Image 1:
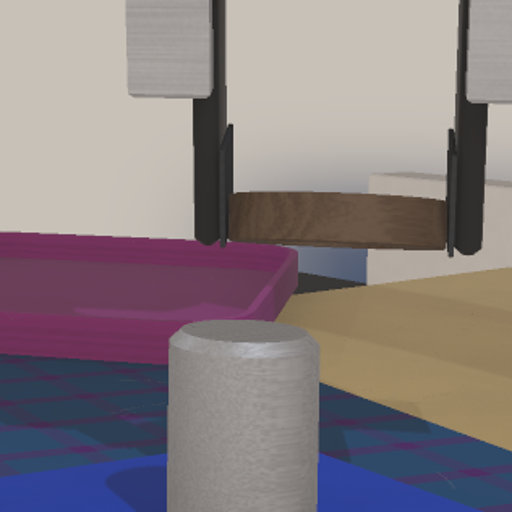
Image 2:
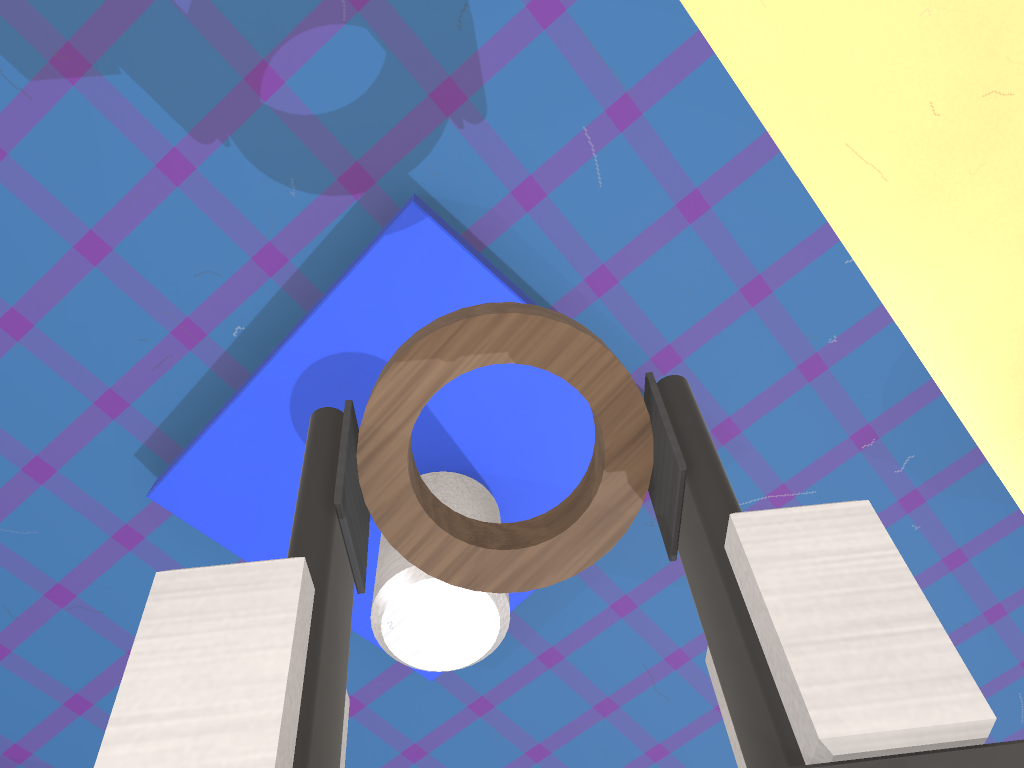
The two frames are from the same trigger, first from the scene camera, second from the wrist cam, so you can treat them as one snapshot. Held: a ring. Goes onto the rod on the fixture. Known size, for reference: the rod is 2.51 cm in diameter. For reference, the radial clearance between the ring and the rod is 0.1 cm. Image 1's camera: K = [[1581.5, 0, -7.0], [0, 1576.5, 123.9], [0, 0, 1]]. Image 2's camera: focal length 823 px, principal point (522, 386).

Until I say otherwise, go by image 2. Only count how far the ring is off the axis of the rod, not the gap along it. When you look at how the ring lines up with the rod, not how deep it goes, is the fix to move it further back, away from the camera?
Yes
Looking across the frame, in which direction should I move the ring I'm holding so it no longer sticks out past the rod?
To the left.
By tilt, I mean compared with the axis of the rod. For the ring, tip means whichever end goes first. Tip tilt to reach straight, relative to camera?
9° toward the camera.
